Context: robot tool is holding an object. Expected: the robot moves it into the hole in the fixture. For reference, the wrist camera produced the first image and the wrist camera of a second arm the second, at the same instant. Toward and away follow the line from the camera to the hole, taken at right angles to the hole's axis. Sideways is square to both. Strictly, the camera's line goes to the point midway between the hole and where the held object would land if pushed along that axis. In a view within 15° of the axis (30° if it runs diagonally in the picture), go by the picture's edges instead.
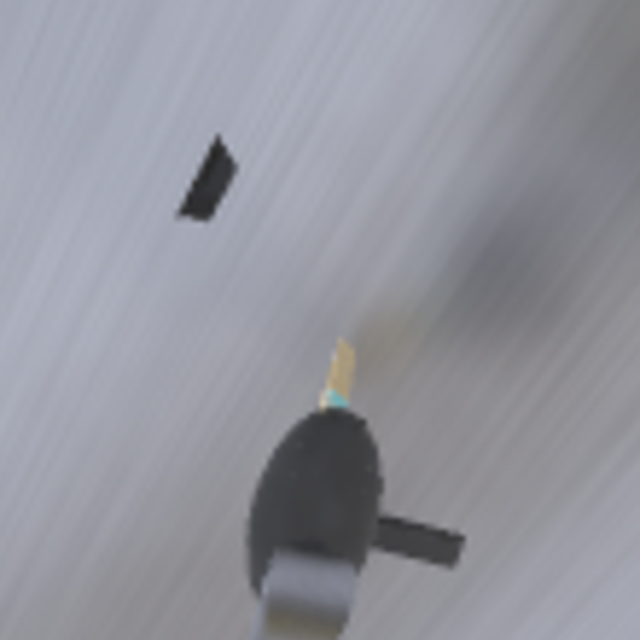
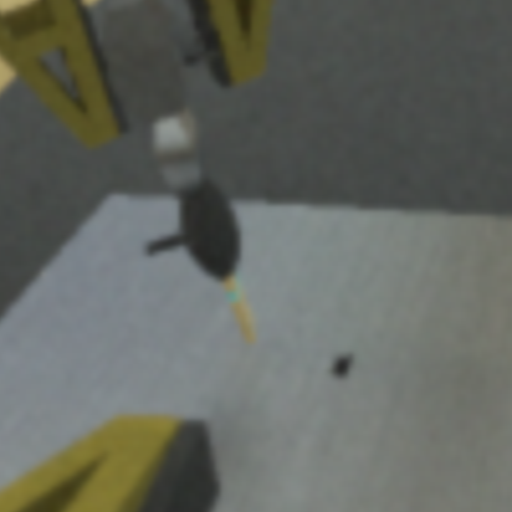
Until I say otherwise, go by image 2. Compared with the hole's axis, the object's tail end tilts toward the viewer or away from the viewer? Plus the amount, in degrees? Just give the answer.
Toward, 6°
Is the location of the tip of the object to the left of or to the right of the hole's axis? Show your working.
Leading end at x=250, y=332, hole at x=341, y=365
Gap along the axis ≈ 1.2 mm
Pushed straight in, it lands at x=250, y=339
Its miss has a component of 89.5 px to the left
Scale that way ≈ 6.49 px/mm
Offset = 89.5 / 6.49 = 13.8 mm
Final answer: Left
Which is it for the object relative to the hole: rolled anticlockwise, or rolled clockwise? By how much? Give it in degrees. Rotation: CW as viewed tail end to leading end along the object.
Anticlockwise, 13°
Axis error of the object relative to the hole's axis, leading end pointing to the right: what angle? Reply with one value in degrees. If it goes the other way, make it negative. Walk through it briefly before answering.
Leading end at x=250, y=332
50 mm back along its center line: x=141, y=43
If it were straight, that would be at x=241, y=17
The difference has a component of 97.7 px to the left
At about 6.91 px/mm, that's 97.7 / 6.91 = 14.1 mm
Its tail end leans asin(14.1 / 50) = 16° that way, so its leading end points to the right
Final answer: 16
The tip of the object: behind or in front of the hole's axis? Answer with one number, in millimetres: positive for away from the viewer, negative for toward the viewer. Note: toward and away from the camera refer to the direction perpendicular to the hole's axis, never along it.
10.1
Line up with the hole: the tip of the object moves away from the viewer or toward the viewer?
Toward
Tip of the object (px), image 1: x=339, y=373
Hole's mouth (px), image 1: x=209, y=185
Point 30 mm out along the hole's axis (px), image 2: x=338, y=177
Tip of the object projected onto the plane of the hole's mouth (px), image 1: x=344, y=365
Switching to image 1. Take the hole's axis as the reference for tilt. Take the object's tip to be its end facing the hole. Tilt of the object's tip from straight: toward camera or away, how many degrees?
Away, 12°
